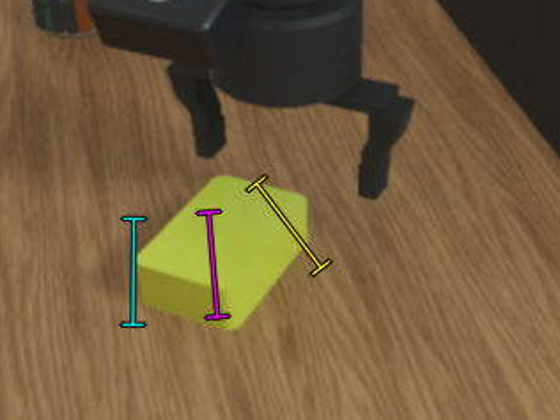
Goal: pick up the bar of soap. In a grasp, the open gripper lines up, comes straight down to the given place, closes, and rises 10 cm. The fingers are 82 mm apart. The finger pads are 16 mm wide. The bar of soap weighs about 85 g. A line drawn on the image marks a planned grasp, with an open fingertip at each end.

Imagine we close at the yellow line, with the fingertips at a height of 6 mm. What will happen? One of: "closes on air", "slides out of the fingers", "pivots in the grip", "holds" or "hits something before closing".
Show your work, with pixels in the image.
Open fingertips: (256, 183) and (321, 267)
Way in: clear.
The fingers overlap it by 18 mm from their tips.
They meet a corner or a slope.
That's too steep for friction to hold.
Answer: slides out of the fingers
